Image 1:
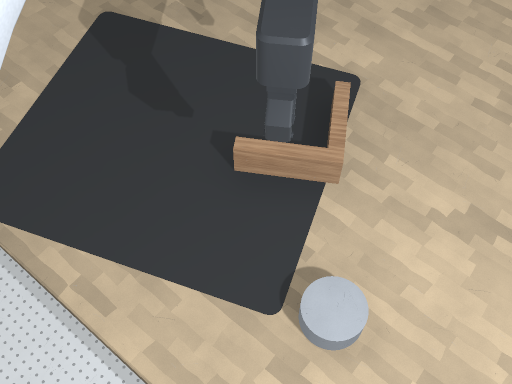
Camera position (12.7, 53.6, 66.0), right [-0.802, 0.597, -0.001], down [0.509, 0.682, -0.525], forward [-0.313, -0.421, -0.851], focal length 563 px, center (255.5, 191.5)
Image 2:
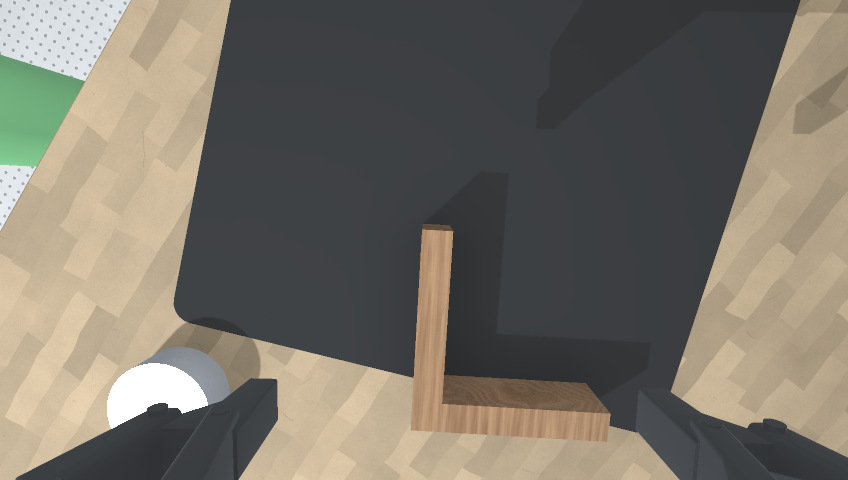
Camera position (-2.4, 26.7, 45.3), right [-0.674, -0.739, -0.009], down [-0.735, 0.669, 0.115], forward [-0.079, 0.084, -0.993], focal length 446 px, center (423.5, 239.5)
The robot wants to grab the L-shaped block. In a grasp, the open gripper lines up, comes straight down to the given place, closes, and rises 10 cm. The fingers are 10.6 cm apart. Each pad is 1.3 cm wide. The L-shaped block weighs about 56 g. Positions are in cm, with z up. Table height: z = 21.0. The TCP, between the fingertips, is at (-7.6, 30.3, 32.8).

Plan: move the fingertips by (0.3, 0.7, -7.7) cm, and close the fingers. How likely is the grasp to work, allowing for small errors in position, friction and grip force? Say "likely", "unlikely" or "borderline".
unlikely
